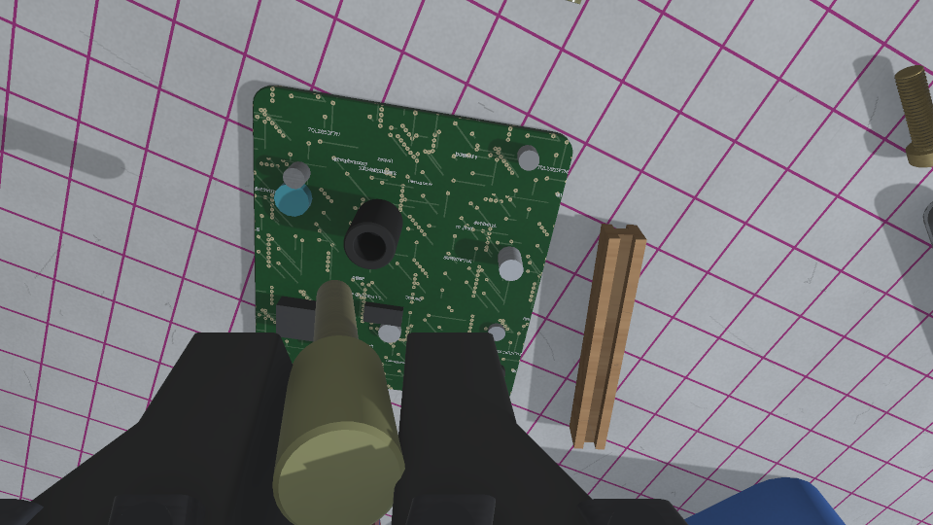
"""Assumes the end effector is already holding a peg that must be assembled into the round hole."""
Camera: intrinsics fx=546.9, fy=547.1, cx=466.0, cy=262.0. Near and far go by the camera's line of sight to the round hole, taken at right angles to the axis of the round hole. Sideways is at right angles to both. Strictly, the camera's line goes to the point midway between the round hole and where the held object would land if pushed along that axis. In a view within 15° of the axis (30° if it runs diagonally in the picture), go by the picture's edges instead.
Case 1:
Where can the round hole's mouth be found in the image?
(369, 247)

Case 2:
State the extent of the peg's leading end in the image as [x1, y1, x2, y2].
[316, 280, 352, 313]

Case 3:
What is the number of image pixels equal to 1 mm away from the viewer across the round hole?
4.1

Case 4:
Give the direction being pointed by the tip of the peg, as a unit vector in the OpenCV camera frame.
[-0.24, -0.24, 0.94]

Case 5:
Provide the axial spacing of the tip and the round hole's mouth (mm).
21.5 mm

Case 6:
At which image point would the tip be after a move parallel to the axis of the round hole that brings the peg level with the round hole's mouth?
(356, 245)

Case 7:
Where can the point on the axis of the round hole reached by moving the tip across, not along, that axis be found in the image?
(349, 298)

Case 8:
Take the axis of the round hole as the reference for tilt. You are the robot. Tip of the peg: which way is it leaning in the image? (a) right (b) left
b

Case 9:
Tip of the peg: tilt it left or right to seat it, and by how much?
Right by 8°

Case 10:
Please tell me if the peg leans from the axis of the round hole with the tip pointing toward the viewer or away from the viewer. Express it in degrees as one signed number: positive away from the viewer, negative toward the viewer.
17
